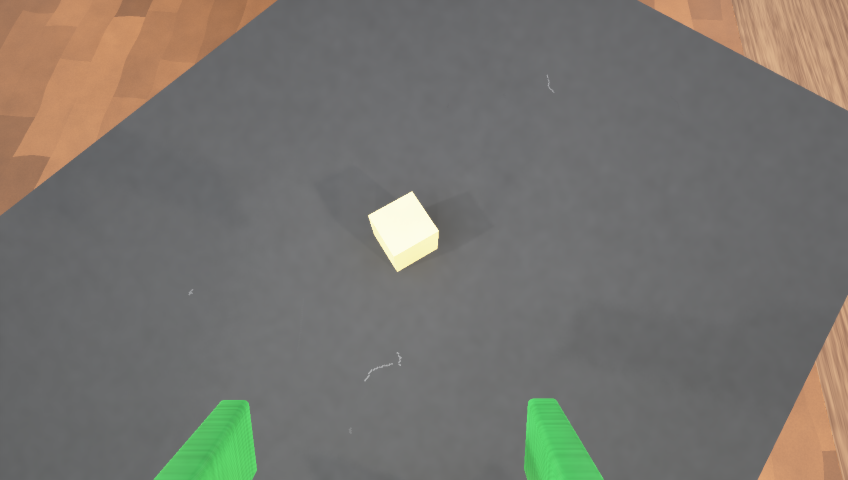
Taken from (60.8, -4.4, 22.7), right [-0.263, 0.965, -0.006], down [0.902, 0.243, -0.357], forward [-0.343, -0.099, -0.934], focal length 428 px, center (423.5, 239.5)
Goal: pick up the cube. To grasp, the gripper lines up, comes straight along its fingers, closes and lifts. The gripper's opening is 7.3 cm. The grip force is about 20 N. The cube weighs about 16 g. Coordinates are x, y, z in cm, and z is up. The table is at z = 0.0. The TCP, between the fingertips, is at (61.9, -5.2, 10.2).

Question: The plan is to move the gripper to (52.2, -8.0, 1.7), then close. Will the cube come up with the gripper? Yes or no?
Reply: Yes

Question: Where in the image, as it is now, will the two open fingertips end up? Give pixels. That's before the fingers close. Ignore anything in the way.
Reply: (337, 218) and (472, 217)

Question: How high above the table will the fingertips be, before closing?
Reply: 1.7 cm

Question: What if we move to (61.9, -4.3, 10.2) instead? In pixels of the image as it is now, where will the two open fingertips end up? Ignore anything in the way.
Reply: (285, 447) and (560, 446)

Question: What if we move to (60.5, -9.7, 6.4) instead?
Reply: (192, 355) and (389, 354)

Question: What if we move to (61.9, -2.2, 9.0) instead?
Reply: (364, 464) and (619, 463)

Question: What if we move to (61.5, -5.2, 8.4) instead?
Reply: (280, 418) and (516, 417)

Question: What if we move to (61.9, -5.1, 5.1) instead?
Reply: (305, 428) and (499, 427)

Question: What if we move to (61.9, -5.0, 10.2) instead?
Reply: (258, 439) and (532, 438)
